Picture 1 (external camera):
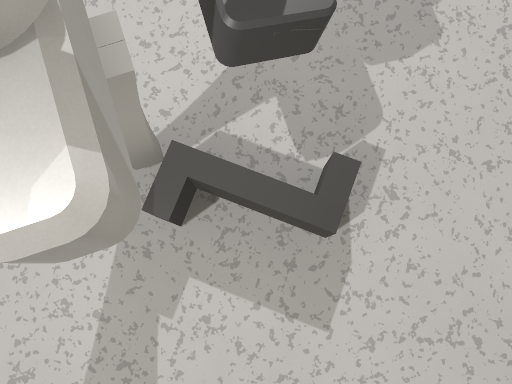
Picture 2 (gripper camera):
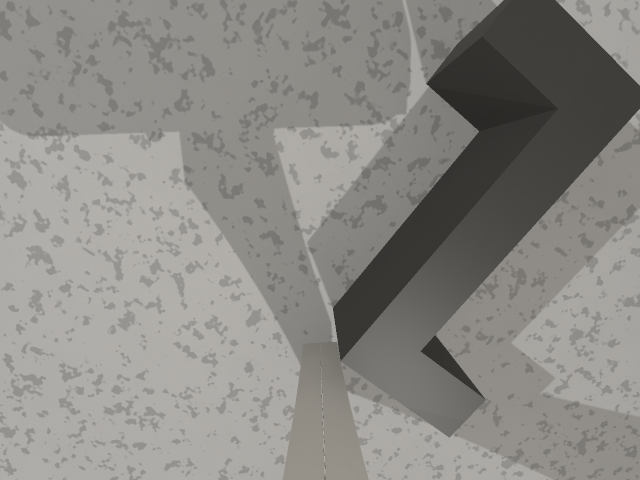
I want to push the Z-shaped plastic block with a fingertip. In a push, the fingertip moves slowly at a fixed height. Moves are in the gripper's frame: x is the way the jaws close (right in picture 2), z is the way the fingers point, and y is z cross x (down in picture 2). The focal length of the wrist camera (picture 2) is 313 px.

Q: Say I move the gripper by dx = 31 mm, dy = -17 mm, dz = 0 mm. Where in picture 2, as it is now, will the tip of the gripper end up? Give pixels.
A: (405, 315)

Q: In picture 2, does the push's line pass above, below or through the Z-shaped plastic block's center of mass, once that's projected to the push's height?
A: Below it

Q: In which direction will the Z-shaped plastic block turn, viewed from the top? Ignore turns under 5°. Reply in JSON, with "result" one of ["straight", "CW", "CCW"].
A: {"result": "CCW"}
